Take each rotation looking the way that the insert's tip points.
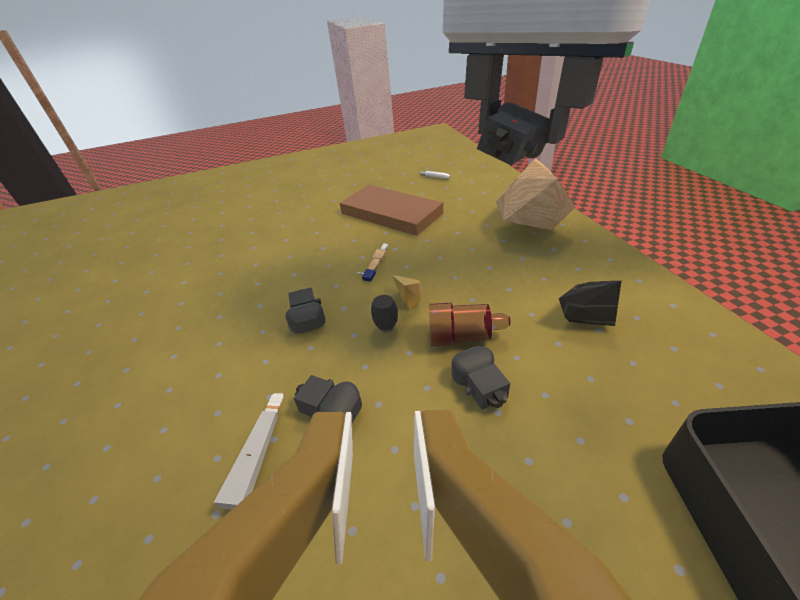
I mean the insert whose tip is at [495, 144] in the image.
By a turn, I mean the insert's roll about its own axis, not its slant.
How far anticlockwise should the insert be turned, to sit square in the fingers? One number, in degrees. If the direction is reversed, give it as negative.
-16
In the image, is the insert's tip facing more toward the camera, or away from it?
Toward
